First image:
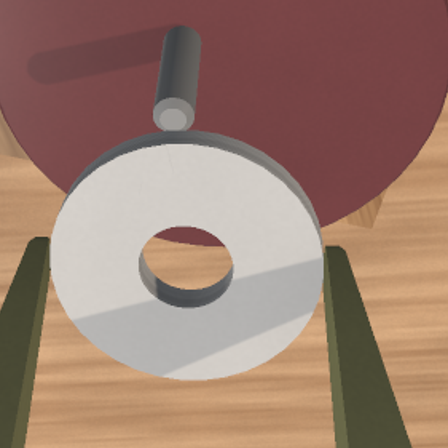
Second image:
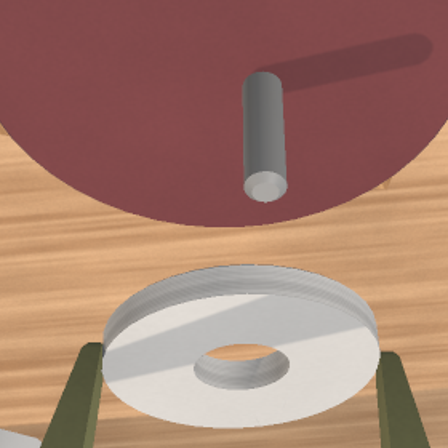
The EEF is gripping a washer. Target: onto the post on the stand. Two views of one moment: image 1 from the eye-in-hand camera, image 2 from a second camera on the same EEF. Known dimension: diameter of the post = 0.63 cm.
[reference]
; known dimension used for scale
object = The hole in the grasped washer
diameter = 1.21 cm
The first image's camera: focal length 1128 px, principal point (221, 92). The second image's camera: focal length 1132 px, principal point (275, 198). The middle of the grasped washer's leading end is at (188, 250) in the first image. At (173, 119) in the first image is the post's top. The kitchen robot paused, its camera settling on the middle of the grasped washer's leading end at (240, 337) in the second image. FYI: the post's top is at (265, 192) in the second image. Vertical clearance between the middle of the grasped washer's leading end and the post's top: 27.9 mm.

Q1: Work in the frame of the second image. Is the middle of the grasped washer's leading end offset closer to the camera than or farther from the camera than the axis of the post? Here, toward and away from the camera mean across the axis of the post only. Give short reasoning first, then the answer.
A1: The second image: leading end at (240, 337), post at (265, 192)
The first image: leading end at (188, 250), post at (173, 119)
Let g be the gap along the axis, d the offset away from the second image's camera, and s the offset to the right in the second image
s ≈ -3.8 mm
In the second image it looks 18.4 mm out along the axis: 0.71 g + 0.7 d + 0.01 s = 18.4
In the first image it looks 16.5 mm out along the axis: 0.55 g - 0.83 d + 0.1 s = 16.5
Solving: g = 27.8 mm, d = -1.9 mm
Answer: Closer
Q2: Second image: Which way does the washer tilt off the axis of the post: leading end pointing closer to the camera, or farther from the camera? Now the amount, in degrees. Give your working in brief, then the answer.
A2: If it were straight, the washer would be seen about 53° from end-on
It's seen about 60° from end-on
Its tail end leans 60 - 53 = 7° farther from the camera, so its leading end points closer to the camera
Answer: Closer, 7°
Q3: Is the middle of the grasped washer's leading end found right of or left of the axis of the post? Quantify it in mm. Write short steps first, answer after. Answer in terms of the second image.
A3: Leading end at (240, 337), post at (265, 192)
Gap along the axis ≈ 27.9 mm
Pushed straight on, it lands at (239, 183)
Its miss has a component of 26.5 px left
Scale that way ≈ 6.88 px/mm
Offset = 26.5 / 6.88 = 3.9 mm
Answer: Left, 3.9 mm
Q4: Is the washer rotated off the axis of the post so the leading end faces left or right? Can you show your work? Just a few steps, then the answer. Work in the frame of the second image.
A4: Leading end at (240, 337)
10 mm back along its center line: (243, 409)
If it were straight, that would be at (241, 404)
The difference has a component of 2.6 px right
At about 8.22 px/mm, that's 2.6 / 8.22 = 0.3 mm
Its tail end leans asin(0.3 / 10) = 2° that way, so its leading end points left
Answer: Left
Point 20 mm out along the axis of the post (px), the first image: (163, 200)
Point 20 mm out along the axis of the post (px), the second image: (269, 298)
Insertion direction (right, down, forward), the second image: [-0.03, -0.71, 0.70]
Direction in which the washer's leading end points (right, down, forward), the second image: [-0.06, -0.80, 0.59]
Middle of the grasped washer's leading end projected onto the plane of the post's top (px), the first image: (198, 131)
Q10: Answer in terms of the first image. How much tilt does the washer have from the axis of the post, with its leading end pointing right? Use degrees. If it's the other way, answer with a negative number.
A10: 3
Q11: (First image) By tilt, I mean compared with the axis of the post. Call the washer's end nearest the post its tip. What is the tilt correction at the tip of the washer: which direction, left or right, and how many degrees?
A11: Left, 3°
